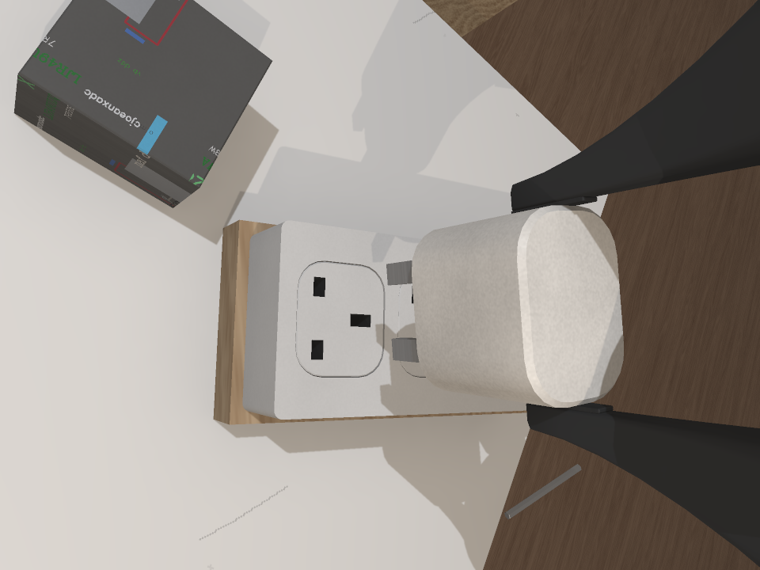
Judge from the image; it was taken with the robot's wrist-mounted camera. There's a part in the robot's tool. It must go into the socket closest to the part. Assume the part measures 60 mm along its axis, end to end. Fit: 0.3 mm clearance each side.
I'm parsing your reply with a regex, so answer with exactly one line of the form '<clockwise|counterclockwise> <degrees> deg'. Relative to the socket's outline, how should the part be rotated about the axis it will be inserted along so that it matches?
clockwise 7.4 deg
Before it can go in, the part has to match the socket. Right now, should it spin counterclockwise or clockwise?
clockwise
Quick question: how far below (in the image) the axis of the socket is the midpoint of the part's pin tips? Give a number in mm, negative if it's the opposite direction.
-1.3
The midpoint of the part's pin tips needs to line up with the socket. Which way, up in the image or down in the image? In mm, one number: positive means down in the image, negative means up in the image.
1.3
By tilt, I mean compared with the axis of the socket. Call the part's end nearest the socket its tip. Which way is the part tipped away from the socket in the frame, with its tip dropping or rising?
rising
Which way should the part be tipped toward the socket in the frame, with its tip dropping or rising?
dropping
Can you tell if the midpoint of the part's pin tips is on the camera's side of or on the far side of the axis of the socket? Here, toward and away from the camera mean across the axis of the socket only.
far side
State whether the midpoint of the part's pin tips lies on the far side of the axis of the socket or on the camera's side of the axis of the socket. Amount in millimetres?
far side, 4.6 mm
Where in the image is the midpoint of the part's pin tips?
(420, 309)
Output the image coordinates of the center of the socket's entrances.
(342, 319)
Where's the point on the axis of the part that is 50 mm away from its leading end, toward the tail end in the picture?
(542, 305)
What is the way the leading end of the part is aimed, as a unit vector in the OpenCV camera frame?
[-0.52, 0.05, 0.85]
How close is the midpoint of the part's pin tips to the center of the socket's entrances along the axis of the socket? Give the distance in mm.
41.8 mm
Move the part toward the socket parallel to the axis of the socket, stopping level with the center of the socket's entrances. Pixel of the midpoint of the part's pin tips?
(353, 315)
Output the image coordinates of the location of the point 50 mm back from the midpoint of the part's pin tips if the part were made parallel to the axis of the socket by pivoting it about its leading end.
(543, 298)
